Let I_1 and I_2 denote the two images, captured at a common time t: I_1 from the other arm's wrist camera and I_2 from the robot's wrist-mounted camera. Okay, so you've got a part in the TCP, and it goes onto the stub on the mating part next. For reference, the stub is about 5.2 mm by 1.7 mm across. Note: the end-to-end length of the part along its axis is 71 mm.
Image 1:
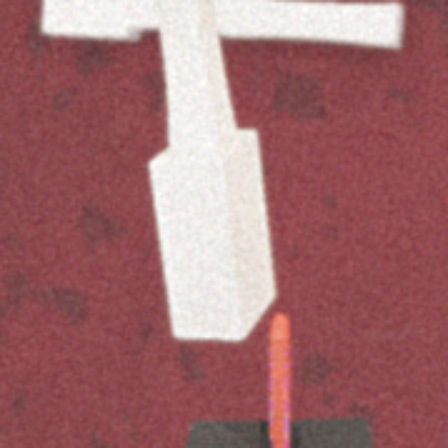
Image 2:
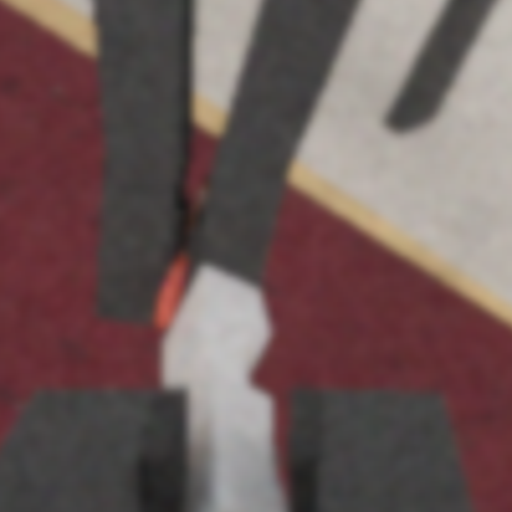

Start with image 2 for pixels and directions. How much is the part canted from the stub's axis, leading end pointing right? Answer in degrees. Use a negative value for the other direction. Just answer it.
-5

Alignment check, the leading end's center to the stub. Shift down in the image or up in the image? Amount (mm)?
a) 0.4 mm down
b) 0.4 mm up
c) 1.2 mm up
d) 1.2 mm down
c

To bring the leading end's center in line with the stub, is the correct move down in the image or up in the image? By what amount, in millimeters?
1.2 mm up

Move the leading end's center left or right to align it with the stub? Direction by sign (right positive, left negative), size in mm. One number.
-5.2

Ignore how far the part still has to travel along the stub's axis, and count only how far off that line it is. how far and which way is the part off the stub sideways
5.2 mm right

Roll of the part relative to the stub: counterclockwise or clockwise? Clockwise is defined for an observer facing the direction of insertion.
clockwise
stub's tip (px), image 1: (279, 323)
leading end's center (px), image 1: (226, 317)
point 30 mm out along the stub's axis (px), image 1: (276, 28)
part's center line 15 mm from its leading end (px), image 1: (208, 175)
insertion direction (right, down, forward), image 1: [0.01, 0.95, 0.32]
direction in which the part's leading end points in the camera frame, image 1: [0.10, 0.95, 0.31]
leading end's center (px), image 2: (211, 319)
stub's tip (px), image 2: (166, 308)
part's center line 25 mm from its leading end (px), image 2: (218, 382)
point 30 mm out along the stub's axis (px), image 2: (137, 377)
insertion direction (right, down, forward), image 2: [-0.03, -0.14, 0.99]
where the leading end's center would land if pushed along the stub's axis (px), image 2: (211, 317)
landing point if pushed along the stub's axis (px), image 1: (226, 322)

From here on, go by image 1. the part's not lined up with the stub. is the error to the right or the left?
to the left

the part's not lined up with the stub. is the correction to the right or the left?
to the right
